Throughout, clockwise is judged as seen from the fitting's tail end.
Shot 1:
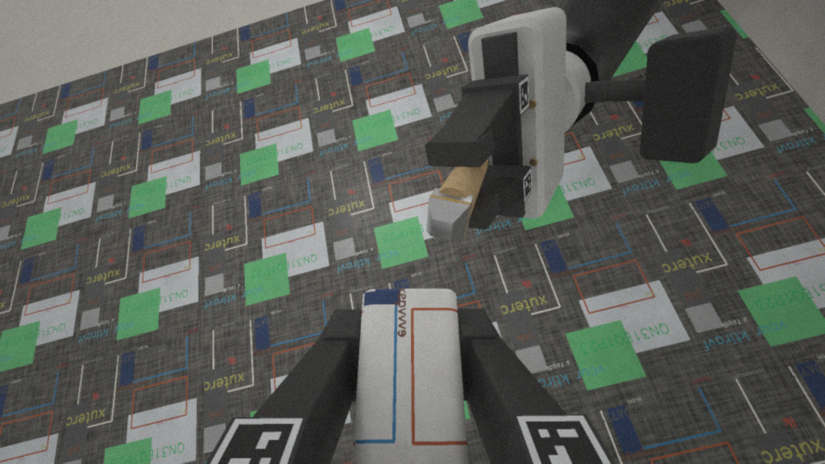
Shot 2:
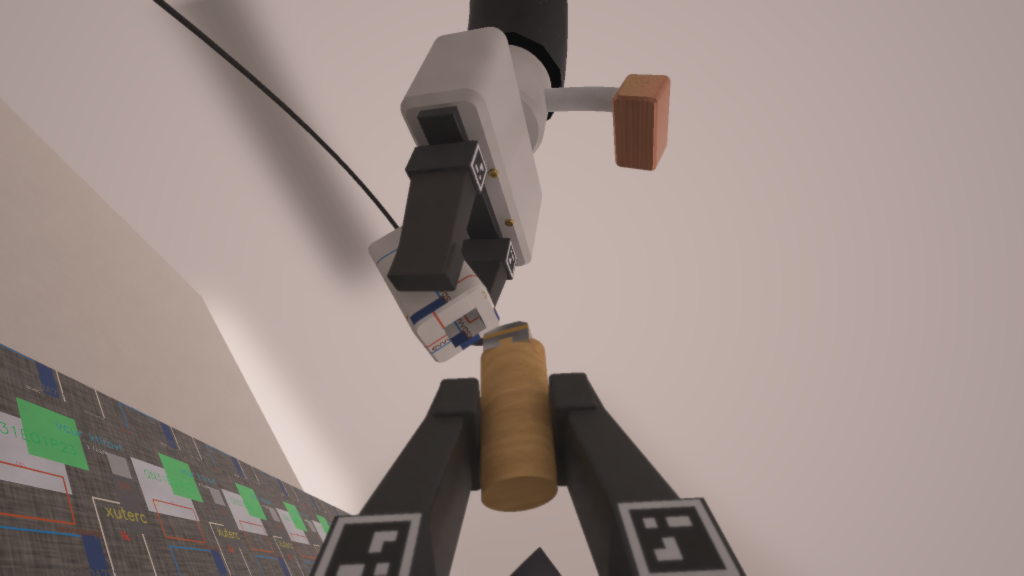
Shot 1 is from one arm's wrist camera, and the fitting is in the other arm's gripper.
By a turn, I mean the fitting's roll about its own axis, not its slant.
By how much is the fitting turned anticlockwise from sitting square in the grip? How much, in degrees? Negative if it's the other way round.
15
